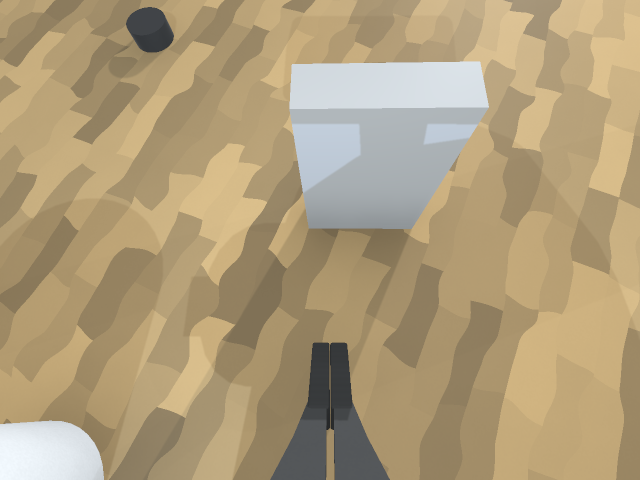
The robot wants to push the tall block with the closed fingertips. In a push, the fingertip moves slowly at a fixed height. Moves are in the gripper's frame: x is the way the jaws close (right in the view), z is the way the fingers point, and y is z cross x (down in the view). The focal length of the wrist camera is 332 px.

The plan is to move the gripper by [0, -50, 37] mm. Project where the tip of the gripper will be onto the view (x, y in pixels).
[329, 199]

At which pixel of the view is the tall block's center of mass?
[368, 169]

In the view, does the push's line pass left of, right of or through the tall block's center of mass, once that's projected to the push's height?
Left of it

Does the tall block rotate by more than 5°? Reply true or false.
true
